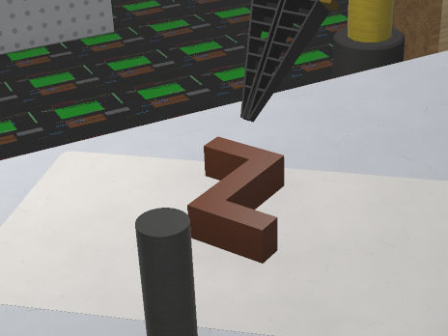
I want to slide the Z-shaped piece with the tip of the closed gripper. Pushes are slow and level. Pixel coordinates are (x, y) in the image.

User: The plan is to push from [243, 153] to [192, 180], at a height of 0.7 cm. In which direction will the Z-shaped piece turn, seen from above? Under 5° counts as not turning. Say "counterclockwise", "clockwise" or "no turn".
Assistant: counterclockwise
